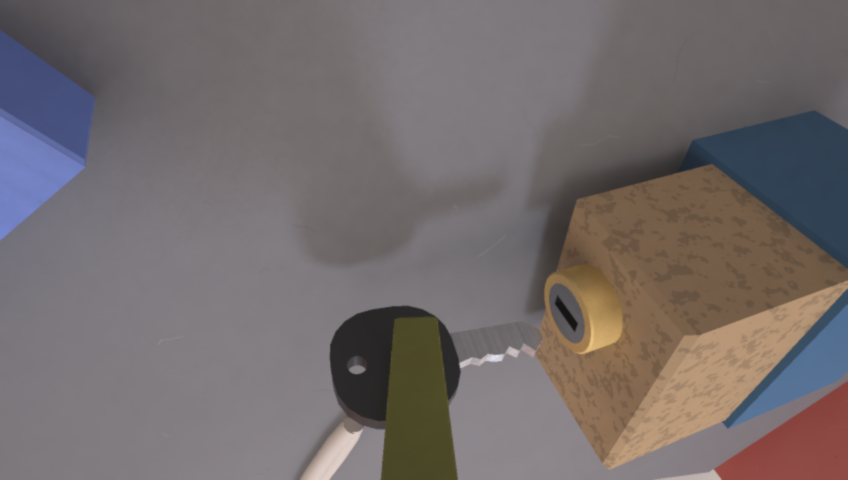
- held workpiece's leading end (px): (539, 336)
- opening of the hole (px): (566, 313)
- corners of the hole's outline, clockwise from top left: (557, 294), (578, 323), (575, 332), (554, 303)
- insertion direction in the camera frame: [0.93, -0.25, 0.26]
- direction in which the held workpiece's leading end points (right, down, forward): [0.96, -0.12, 0.24]
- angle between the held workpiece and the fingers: 77.4°
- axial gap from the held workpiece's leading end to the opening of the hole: 7.1 mm
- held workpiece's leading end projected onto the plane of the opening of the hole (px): (567, 327)
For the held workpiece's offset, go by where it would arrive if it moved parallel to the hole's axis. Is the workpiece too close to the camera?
No.
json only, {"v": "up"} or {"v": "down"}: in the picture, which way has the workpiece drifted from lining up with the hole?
{"v": "down"}
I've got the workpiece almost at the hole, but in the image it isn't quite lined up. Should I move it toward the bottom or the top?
top
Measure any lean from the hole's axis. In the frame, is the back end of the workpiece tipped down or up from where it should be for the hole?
up
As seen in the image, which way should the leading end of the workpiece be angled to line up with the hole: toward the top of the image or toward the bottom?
top
